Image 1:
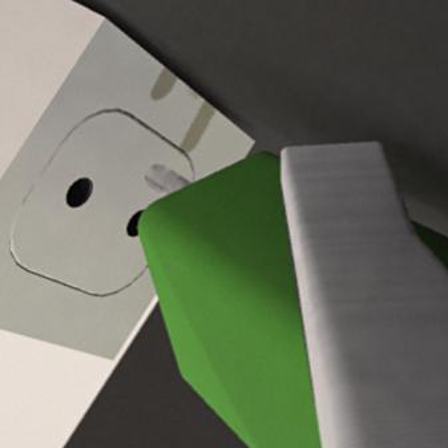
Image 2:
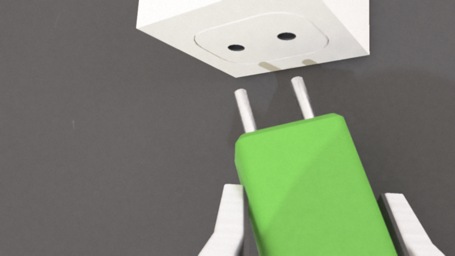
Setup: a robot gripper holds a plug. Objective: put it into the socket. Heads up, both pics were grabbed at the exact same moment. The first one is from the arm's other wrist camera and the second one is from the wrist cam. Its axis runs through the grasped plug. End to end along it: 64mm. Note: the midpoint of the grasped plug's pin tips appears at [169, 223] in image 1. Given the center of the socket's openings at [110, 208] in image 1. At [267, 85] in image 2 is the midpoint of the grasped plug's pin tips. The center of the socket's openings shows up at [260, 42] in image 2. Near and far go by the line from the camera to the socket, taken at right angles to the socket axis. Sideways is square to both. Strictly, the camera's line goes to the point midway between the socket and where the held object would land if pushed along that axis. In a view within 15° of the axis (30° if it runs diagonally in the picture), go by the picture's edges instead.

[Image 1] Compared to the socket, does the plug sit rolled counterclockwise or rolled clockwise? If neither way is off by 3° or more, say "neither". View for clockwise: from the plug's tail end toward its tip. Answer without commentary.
Clockwise
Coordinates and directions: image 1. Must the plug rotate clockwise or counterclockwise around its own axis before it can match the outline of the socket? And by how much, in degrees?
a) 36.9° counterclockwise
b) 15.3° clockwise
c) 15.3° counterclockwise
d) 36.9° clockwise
a
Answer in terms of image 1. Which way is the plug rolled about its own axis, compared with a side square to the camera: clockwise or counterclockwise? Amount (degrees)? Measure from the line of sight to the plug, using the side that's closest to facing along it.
Clockwise, 32.2°
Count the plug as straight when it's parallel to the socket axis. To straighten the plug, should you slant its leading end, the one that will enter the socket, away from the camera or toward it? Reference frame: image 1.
toward
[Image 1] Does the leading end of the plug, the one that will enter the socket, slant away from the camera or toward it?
away
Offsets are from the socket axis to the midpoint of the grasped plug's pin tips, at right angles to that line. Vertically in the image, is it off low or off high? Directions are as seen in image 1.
High
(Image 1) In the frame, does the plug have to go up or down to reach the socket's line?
It has to go down in the frame.
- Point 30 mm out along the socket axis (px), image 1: [229, 297]
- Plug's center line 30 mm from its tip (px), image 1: [268, 297]
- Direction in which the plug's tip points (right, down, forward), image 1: [-0.43, -0.25, 0.87]
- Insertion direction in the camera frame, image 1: [-0.65, -0.41, 0.64]
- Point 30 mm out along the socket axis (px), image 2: [256, 133]
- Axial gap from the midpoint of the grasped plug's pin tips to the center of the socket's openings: 13.4 mm
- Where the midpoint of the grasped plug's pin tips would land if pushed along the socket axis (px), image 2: [269, 46]
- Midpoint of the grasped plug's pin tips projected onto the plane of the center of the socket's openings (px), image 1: [119, 188]
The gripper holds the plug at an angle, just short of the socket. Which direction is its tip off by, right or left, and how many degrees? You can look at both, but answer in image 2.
Left, 17.7 degrees
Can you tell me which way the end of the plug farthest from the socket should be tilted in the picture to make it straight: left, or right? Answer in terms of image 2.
Left
